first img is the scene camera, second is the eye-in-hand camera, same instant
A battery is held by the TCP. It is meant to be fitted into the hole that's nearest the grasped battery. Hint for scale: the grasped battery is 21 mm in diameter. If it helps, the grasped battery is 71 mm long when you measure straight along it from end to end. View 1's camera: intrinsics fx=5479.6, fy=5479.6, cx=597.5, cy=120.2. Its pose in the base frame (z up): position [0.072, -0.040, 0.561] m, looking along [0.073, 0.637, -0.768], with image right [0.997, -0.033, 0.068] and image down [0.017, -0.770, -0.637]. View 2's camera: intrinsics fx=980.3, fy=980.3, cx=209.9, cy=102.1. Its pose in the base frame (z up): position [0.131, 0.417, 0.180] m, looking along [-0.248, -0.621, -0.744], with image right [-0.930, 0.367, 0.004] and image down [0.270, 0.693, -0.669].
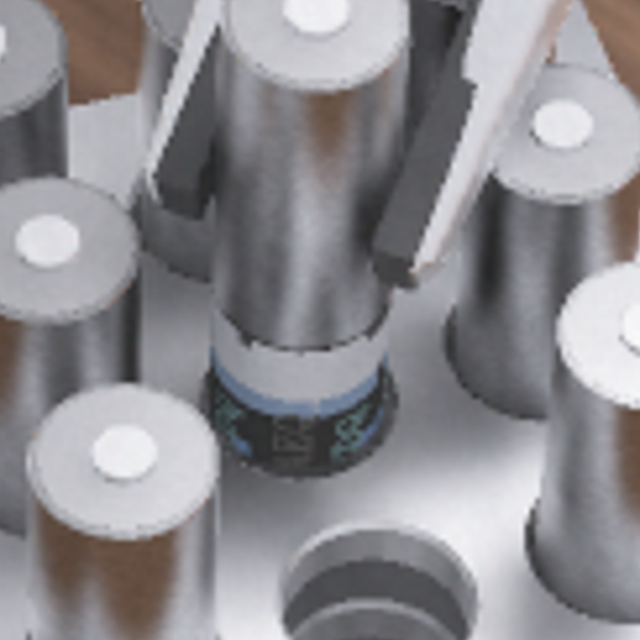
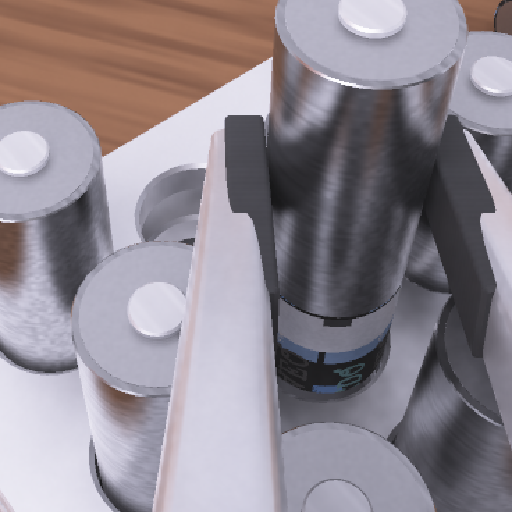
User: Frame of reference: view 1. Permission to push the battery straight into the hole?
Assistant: Yes. It's lined up and straight, so slide it straight in.
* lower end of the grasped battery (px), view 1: (296, 398)
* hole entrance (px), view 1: (299, 399)
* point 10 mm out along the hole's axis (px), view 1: (301, 349)
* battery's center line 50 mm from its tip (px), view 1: (310, 132)
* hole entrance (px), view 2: (317, 334)
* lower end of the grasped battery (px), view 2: (319, 333)
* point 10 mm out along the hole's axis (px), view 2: (323, 302)
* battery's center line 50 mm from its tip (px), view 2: (352, 134)
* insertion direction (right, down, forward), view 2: [0.00, 0.67, 0.74]
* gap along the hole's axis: 0.0002 m
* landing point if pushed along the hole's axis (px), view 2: (319, 334)
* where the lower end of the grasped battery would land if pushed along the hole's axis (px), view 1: (296, 399)
